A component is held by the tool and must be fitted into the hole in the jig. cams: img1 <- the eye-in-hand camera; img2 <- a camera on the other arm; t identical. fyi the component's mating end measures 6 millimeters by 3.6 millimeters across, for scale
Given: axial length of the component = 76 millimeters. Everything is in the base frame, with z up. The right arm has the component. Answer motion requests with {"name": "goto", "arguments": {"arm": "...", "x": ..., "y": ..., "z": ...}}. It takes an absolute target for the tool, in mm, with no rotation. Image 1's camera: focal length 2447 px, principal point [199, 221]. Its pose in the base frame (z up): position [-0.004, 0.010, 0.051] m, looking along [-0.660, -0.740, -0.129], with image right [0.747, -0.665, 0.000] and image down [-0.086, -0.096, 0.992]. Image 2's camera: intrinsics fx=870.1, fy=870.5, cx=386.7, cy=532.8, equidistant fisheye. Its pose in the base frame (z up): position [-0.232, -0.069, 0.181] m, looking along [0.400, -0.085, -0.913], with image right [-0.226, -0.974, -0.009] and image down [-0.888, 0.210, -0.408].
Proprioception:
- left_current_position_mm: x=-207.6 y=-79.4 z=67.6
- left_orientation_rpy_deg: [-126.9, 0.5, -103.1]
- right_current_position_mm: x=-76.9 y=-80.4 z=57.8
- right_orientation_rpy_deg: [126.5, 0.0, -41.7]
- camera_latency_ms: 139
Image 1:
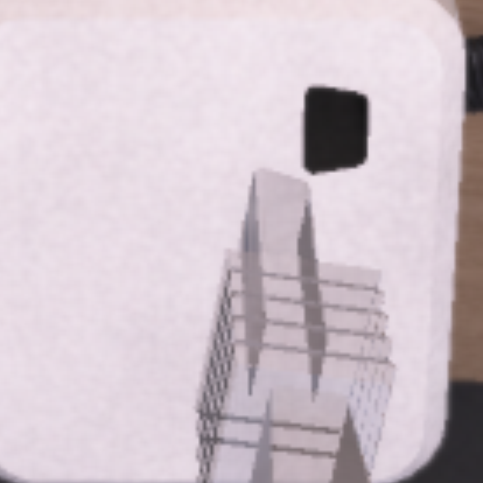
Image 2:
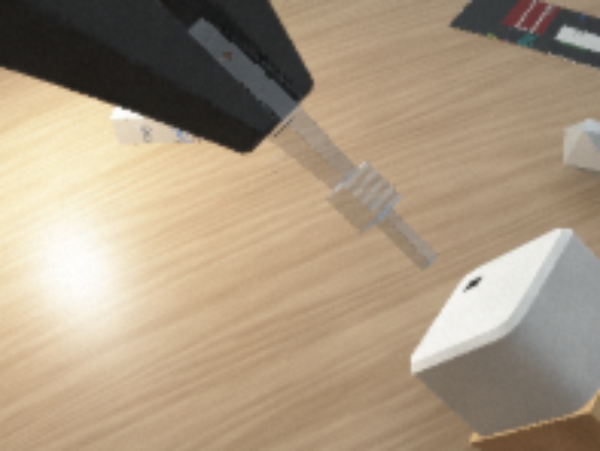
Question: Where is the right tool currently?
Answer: x=-76.9 y=-80.4 z=57.8

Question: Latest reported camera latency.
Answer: 139 ms
